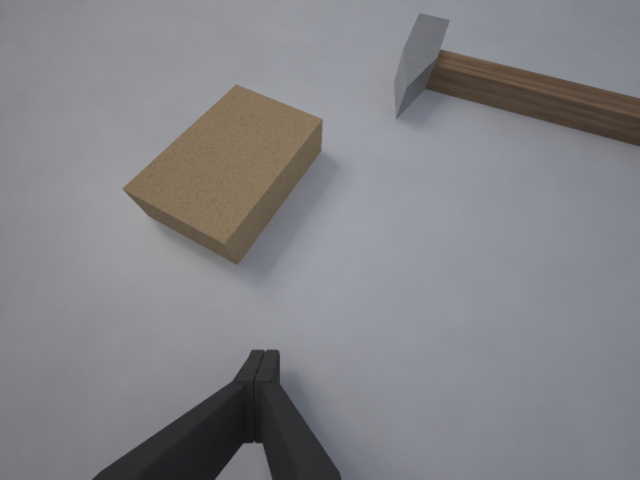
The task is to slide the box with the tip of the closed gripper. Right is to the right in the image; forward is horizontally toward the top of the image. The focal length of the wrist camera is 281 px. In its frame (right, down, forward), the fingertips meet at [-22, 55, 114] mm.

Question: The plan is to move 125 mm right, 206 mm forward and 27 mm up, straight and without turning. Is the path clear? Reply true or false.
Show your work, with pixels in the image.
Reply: Path of the gripper's tip: [265, 376] to [474, 31]
Height above the table: 7 mm to 34 mm
Nothing is in the way.
Answer: true

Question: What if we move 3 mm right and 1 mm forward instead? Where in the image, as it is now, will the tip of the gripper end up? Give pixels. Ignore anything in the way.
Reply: [274, 373]
